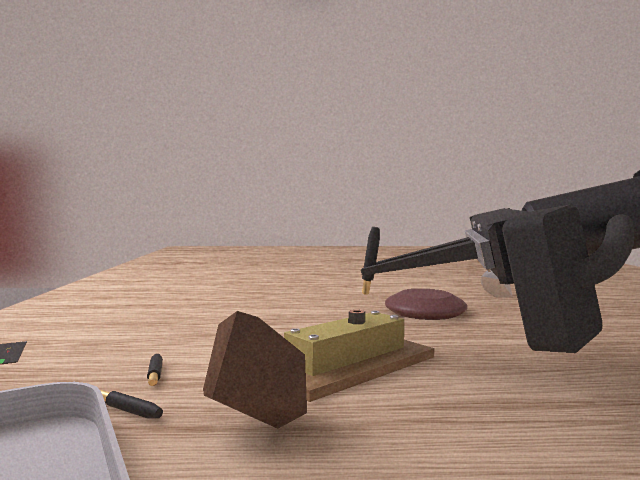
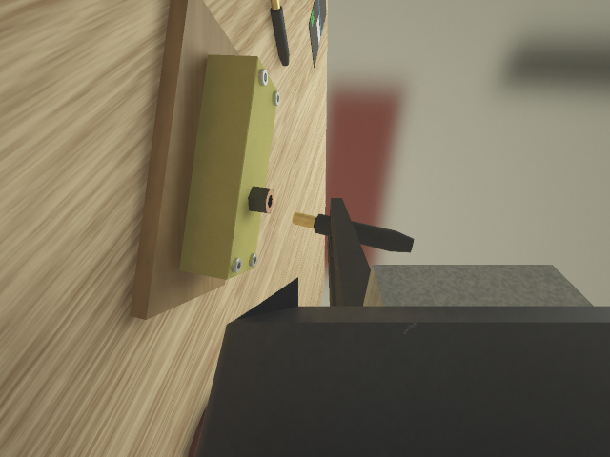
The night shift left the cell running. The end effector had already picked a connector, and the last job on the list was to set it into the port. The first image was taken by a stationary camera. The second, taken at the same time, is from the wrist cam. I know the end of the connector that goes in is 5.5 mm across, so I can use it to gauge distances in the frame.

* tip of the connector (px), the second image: (293, 217)
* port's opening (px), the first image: (356, 311)
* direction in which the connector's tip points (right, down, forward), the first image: [-0.14, 0.98, 0.13]
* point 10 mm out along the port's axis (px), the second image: (291, 204)
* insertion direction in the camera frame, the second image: [-0.97, -0.15, 0.19]
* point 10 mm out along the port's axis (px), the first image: (357, 297)
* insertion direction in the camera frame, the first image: [0.00, 0.99, 0.10]
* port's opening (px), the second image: (270, 201)
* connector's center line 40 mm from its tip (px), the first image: (373, 240)
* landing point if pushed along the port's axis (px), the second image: (266, 213)
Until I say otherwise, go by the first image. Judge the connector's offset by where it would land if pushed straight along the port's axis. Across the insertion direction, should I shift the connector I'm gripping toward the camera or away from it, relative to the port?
I should shift it toward the camera.
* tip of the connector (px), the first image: (365, 293)
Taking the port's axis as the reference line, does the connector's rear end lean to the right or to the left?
right
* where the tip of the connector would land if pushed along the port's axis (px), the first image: (365, 310)
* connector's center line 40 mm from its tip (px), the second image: (387, 239)
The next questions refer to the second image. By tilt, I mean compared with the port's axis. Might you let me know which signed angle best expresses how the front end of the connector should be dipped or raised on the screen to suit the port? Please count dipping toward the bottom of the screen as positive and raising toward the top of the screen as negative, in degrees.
+4.6°
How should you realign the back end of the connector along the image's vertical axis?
Tilt it up
